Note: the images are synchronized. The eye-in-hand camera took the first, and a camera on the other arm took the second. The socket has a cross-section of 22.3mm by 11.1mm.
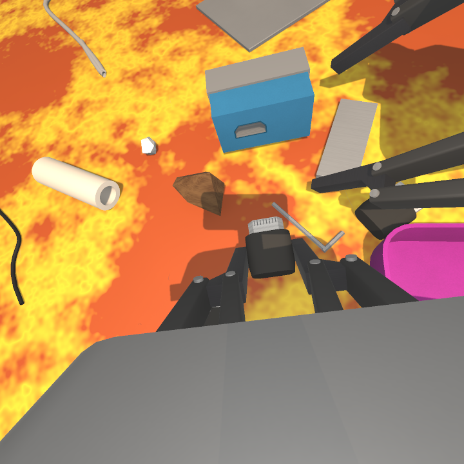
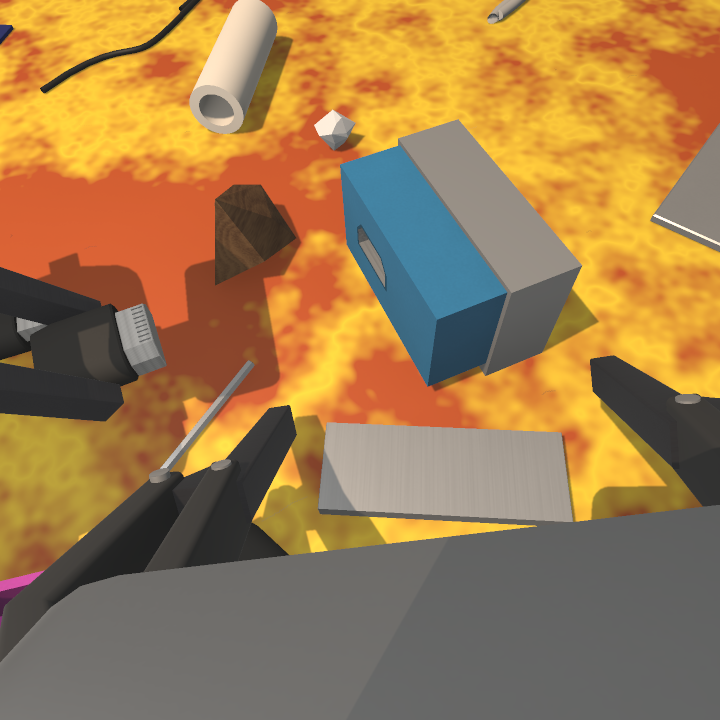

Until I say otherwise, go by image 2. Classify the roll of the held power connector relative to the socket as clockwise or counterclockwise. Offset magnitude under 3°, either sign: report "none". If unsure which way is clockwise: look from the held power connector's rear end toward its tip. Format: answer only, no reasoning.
none
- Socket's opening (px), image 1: x=250, y=129
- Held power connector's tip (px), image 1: x=264, y=221
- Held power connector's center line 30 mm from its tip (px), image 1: x=272, y=267
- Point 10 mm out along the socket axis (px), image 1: x=252, y=140
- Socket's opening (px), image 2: x=371, y=253
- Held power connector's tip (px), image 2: x=153, y=330
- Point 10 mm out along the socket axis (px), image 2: x=344, y=263
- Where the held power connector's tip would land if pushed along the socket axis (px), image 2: x=371, y=253
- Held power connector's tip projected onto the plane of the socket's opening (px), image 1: x=250, y=129
